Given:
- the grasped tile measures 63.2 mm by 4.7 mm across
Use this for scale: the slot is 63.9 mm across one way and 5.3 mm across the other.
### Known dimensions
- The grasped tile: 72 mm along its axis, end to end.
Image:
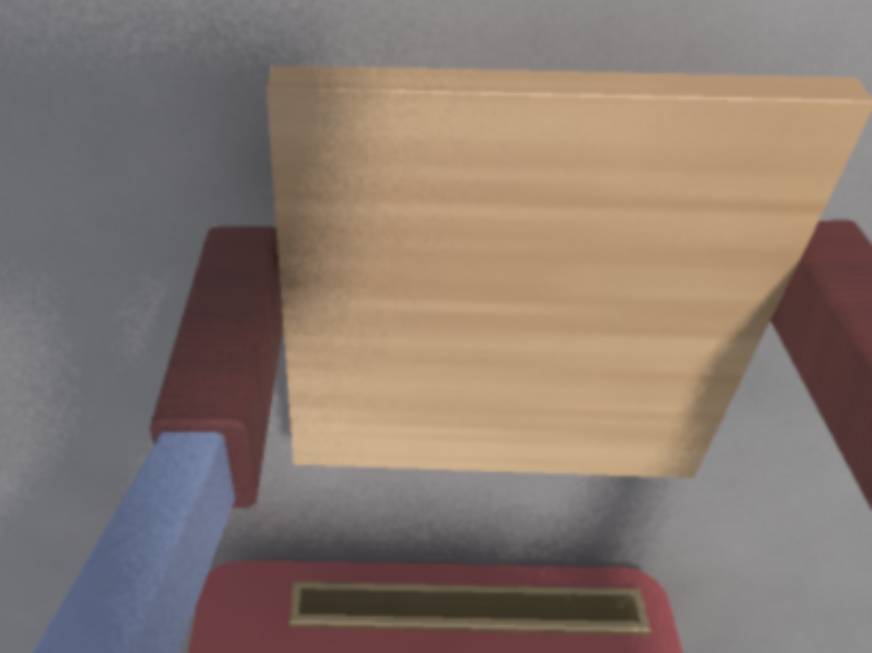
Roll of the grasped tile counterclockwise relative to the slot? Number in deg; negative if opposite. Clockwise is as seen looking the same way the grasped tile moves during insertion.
0
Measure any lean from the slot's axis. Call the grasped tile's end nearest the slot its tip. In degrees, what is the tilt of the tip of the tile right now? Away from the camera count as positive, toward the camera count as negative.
+5°
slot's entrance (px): (466, 604)
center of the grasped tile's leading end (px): (491, 459)
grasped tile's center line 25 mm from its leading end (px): (510, 360)
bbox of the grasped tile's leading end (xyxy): [293, 439, 693, 478]
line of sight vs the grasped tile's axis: 34°
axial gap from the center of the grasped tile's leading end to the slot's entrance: 43.5 mm
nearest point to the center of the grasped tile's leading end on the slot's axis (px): (479, 458)
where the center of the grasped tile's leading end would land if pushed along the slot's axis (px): (476, 605)
